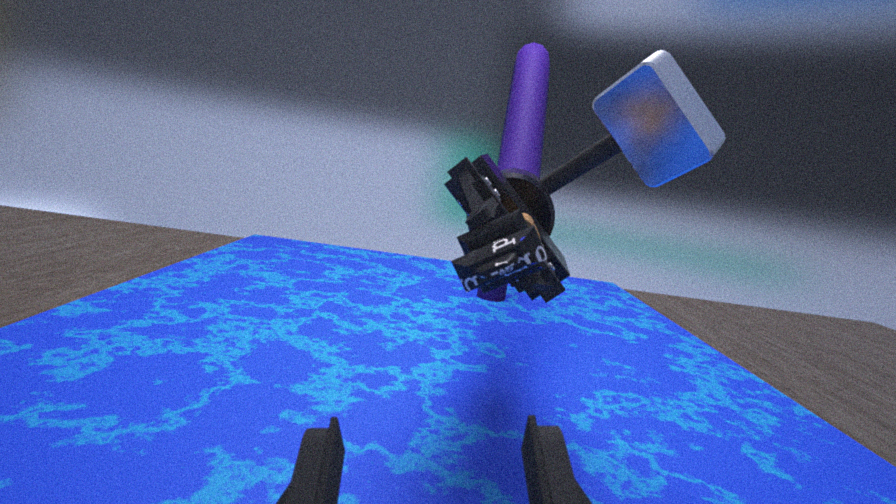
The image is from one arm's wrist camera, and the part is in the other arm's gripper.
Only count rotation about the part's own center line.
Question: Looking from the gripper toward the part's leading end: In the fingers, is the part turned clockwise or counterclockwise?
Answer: Counterclockwise
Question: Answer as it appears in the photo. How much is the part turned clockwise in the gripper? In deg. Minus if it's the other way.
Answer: +12
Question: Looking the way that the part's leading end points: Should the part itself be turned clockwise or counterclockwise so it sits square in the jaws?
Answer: Clockwise
